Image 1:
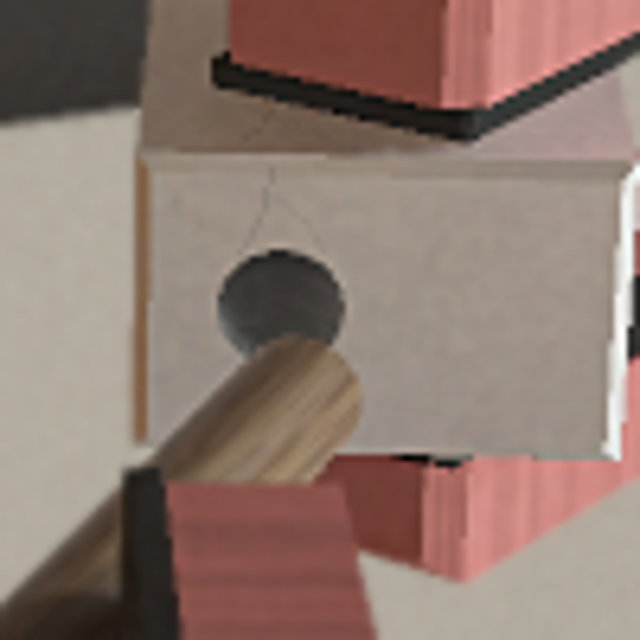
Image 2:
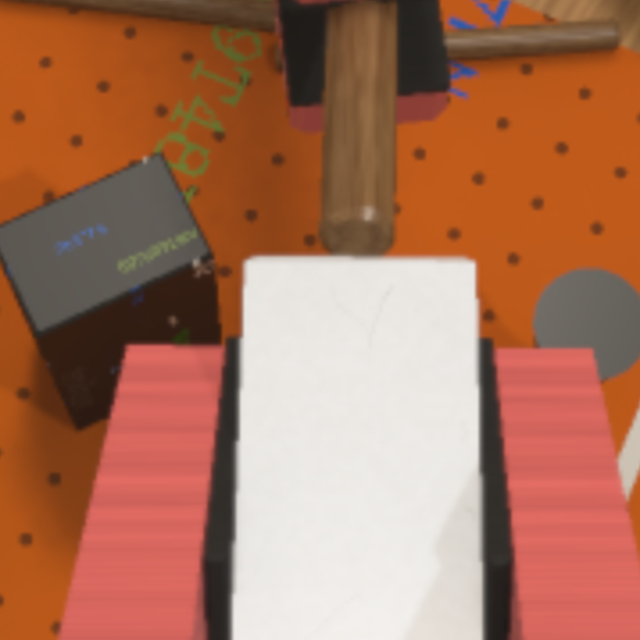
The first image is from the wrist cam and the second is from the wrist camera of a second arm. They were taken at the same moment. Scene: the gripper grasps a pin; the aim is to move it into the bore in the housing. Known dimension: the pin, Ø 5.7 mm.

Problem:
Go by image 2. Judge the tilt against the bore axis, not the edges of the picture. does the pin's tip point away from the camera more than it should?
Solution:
no
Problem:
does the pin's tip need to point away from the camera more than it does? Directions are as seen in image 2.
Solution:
yes
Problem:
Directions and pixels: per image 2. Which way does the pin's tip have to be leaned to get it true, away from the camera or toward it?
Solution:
Away
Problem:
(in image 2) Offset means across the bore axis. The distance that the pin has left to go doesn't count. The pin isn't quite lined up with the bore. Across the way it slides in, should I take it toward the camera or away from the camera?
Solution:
away
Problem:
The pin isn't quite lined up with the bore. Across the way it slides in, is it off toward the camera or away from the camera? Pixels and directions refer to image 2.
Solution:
toward
